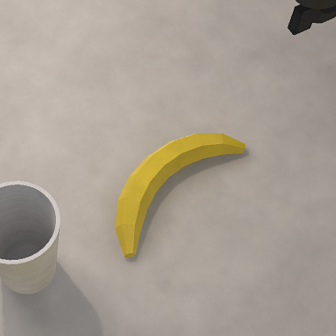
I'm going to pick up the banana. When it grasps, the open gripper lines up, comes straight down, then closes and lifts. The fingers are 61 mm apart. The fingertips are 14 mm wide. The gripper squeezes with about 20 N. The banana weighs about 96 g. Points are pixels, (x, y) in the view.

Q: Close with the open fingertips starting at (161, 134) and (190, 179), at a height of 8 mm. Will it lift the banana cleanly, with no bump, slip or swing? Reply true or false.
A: true
